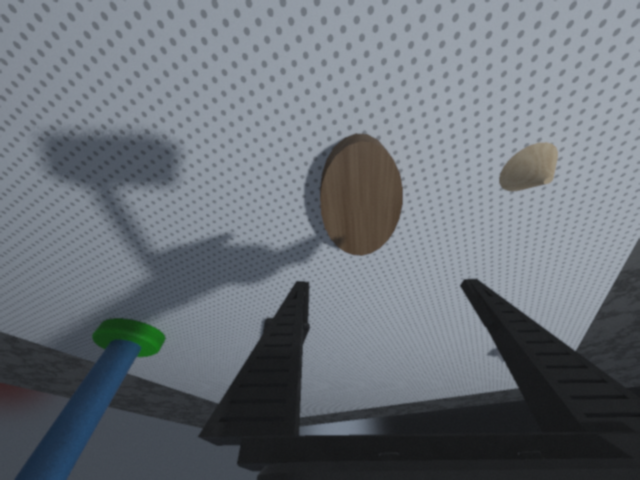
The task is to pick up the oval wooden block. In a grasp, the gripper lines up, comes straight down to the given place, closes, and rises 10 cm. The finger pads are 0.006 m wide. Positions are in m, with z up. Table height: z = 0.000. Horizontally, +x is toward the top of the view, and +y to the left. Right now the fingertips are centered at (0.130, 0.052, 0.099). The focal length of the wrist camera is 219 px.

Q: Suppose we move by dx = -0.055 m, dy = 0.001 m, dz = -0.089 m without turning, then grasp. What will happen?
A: A finger catches its edge, and pushes it aside.
